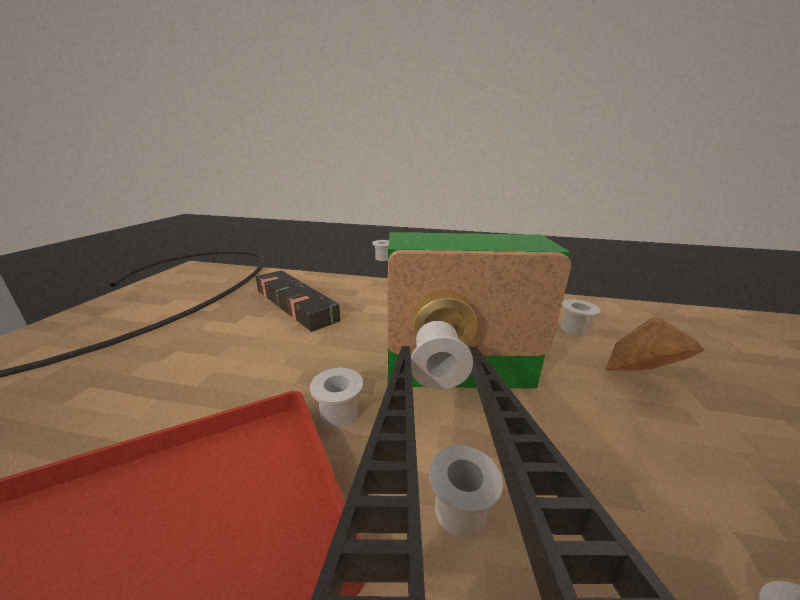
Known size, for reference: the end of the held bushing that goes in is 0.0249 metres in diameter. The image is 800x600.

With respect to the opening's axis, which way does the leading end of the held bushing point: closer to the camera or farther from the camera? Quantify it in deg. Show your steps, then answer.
If it were straight, the held bushing would be seen about 32° from end-on
It's seen about 33° from end-on
Its rear end leans 33 - 32 = 1° farther from the camera, so its leading end points closer to the camera
Answer: Closer, 1°
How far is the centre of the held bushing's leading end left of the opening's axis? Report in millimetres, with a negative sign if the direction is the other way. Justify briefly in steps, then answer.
Leading end at (436, 338), opening at (445, 327)
Gap along the axis ≈ 7.3 mm
Pushed straight in, it lands at (435, 332)
Its miss has a component of 10.8 px left
Scale that way ≈ 1.61 px/mm
Offset = 10.8 / 1.61 = 6.7 mm
Answer: 6.7
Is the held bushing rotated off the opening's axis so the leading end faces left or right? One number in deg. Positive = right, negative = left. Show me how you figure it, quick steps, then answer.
Leading end at (436, 338)
20 mm back along its center line: (440, 358)
If it were straight, that would be at (440, 358)
The difference has a component of 0.1 px left
At about 1.82 px/mm, that's 0.1 / 1.82 = 0.1 mm
Its rear end leans asin(0.1 / 20) = 0° that way
Answer: 0
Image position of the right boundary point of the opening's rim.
(465, 323)
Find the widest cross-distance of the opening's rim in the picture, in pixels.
41 px
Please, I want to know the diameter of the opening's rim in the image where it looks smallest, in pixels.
35 px
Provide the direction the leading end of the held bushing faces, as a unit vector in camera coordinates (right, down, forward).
[0.00, -0.43, 0.90]
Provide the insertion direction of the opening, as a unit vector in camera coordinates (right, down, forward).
[0.00, -0.42, 0.91]
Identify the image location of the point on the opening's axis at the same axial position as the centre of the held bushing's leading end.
(447, 333)
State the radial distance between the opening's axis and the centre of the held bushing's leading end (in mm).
7.0 mm
